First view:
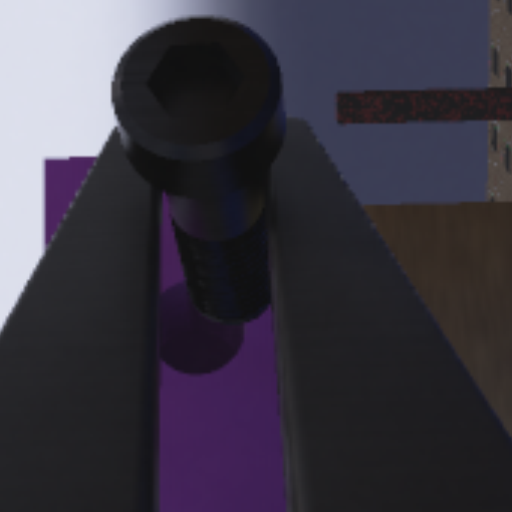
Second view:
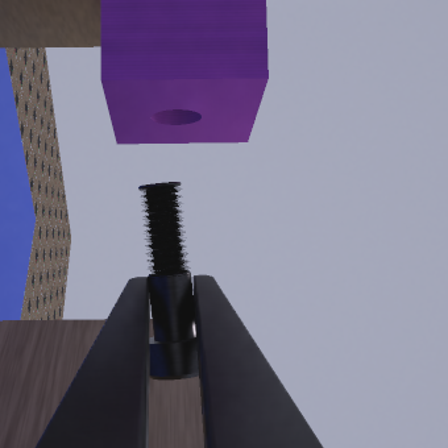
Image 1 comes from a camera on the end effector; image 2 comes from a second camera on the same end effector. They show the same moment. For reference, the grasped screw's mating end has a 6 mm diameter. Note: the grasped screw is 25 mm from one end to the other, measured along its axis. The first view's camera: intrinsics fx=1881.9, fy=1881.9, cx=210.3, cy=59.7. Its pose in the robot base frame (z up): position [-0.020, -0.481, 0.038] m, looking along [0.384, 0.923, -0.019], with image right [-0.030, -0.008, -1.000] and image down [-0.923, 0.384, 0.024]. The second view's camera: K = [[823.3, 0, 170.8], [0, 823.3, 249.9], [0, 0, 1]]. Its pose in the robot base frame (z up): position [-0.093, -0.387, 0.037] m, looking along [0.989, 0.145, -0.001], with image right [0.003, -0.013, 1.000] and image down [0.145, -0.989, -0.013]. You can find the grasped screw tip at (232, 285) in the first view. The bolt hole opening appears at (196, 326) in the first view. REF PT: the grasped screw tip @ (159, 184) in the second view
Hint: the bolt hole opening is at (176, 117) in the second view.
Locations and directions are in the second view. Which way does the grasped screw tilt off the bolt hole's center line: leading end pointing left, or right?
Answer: Left

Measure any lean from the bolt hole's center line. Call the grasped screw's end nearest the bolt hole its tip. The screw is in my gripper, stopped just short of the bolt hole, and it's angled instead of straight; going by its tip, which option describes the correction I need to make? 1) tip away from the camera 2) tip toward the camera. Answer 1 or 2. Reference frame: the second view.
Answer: 1

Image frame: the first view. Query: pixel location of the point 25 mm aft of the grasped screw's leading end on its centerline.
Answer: (196, 84)

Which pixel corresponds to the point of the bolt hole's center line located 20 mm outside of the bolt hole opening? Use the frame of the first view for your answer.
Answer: (196, 241)

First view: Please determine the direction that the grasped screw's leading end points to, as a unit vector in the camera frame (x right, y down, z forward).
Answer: [0.09, 0.54, 0.84]

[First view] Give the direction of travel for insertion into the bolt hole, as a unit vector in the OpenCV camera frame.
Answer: [-0.01, 0.38, 0.92]

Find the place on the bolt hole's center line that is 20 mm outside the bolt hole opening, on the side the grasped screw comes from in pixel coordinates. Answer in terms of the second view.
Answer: (178, 265)

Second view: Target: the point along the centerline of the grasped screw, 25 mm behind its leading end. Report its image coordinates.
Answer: (179, 370)

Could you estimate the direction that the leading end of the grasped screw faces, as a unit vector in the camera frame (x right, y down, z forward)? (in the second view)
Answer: [-0.10, -0.99, -0.03]

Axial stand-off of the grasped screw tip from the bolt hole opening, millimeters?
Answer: 9 mm

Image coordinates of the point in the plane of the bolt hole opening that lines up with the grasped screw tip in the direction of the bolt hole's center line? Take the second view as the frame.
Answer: (158, 118)

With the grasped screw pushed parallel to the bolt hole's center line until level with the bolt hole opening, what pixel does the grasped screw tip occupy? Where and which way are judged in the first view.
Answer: (230, 321)
